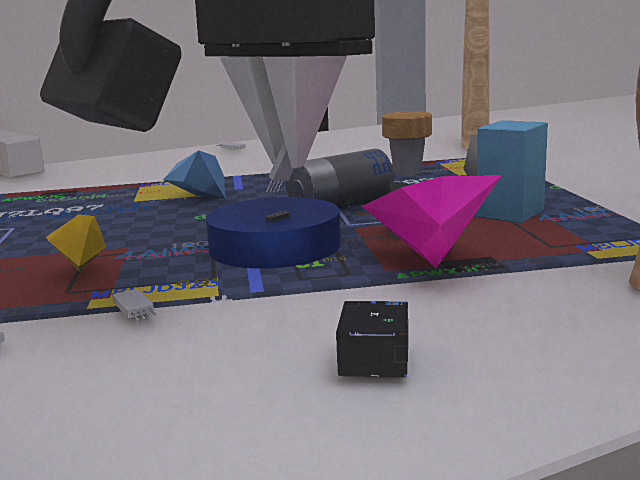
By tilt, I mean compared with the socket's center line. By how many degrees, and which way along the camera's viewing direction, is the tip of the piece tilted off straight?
11° away from the camera
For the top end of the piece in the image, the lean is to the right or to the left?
right
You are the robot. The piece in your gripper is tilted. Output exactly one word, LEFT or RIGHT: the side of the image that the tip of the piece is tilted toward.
LEFT
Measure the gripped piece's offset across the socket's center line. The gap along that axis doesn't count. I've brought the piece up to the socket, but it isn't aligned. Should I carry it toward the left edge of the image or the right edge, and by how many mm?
The right edge, 1.8 mm
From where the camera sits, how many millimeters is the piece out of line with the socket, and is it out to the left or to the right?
1.8 mm, to the left
